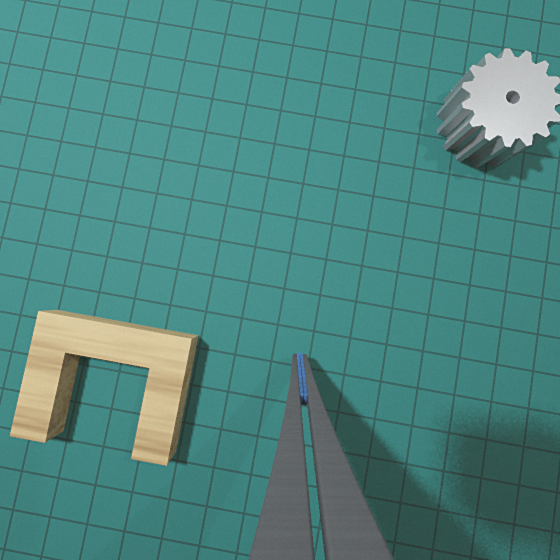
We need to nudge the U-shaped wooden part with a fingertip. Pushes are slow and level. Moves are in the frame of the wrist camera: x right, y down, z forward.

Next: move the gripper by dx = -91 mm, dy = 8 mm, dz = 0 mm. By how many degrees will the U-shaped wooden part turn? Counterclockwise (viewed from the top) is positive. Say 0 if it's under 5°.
0

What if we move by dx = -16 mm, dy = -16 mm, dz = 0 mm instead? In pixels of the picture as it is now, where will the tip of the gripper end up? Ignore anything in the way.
(268, 325)
